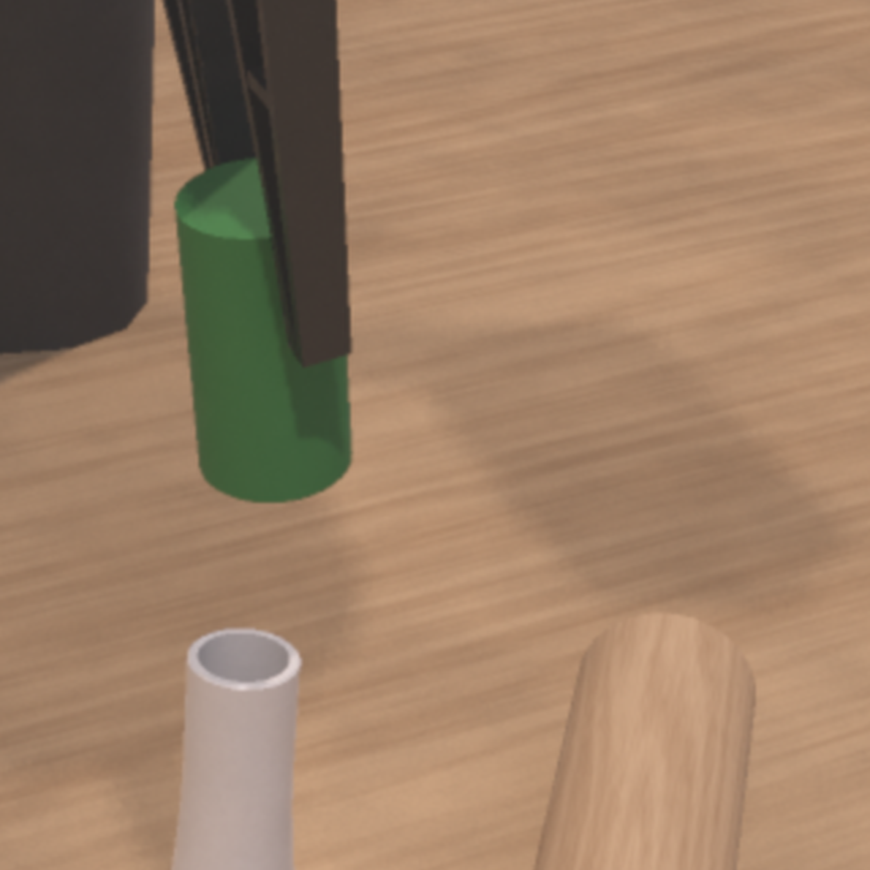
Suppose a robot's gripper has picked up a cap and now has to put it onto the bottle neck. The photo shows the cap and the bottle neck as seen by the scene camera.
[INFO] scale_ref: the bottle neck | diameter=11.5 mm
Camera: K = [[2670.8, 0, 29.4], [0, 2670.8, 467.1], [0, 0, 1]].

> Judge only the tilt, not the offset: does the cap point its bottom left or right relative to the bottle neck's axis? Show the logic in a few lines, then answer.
Bottom at [275, 460]
30 mm back along its center line: [256, 208]
If it were straight, that would be at [290, 191]
The difference has a component of 32.3 px left
At about 10.22 px/mm, that's 32.3 / 10.22 = 3.2 mm
Its rear end leans asin(3.2 / 30) = 6° that way, so its bottom points right
Final answer: right
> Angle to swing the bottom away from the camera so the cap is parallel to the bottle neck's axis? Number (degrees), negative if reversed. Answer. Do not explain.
-7
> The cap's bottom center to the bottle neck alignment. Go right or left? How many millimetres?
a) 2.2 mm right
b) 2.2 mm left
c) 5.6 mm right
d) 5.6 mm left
b
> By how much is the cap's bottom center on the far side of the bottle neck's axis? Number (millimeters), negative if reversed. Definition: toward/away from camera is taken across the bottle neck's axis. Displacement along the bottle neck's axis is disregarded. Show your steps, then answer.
Bottom at [275, 460], bottle neck at [243, 657]
Gap along the axis ≈ 14.5 mm
Pushed straight on, it lands at [269, 580]
Its miss has a component of 77.9 px farther from the camera
Scale that way ≈ 4.97 px/mm
Offset = 77.9 / 4.97 = 15.7 mm
Final answer: 15.7
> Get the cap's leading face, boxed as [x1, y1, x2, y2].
[199, 417, 352, 504]
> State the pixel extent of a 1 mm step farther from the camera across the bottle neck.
5.2
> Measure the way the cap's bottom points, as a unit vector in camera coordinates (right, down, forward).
[0.11, 0.82, 0.56]
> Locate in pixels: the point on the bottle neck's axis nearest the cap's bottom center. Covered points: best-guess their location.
[249, 532]
